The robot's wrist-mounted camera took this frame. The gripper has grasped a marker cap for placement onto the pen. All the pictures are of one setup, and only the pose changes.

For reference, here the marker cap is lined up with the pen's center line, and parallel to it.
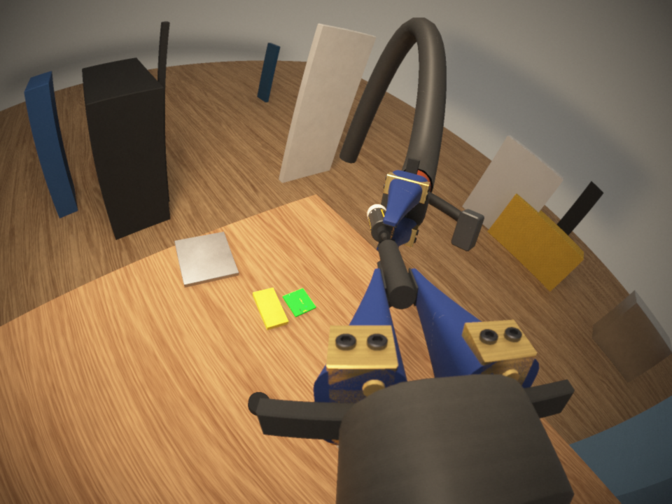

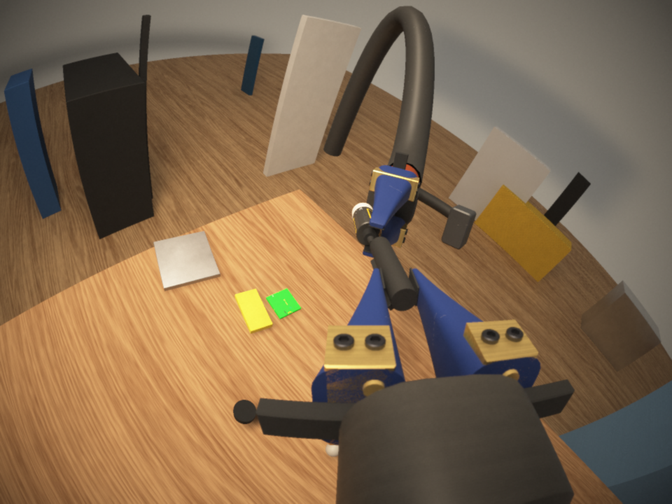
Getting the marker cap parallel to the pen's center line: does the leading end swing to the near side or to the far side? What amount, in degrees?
Far side, 3°
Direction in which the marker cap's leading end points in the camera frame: [-0.07, -0.44, 0.89]
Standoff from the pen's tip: 0.6 mm

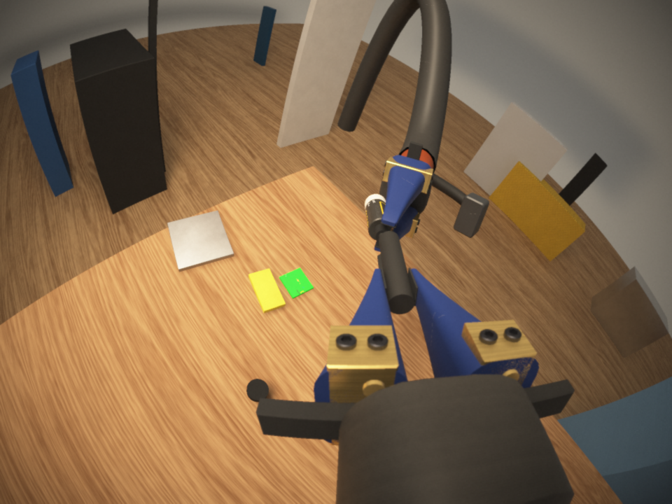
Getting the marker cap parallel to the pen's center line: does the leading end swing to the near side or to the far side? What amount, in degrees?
Far side, 3°
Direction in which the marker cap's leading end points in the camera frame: [0.04, -0.54, 0.84]
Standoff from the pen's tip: 3.1 mm
